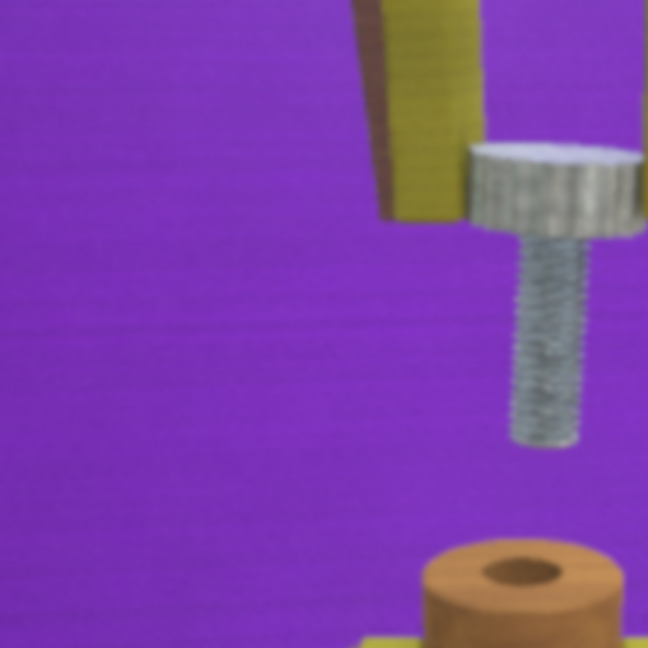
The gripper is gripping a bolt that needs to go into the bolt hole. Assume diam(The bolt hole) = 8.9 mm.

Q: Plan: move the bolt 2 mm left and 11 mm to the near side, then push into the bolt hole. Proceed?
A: Not yet. Tilt the bolt's back end 3° left, pivoting on its tip. Then make that move, and guide it straight in.

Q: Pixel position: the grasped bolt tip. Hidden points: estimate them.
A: (543, 439)

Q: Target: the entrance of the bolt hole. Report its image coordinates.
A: (522, 571)

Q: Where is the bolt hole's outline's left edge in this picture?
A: (481, 571)

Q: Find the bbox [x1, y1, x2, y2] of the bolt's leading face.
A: [510, 429, 577, 448]

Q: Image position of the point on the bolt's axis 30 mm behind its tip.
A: (559, 159)

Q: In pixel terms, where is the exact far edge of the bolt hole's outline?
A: (522, 557)

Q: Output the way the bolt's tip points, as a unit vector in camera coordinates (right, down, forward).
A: [-0.05, 0.91, 0.41]

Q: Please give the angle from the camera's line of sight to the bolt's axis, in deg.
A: 74°

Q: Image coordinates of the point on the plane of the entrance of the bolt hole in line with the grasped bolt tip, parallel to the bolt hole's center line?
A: (543, 538)
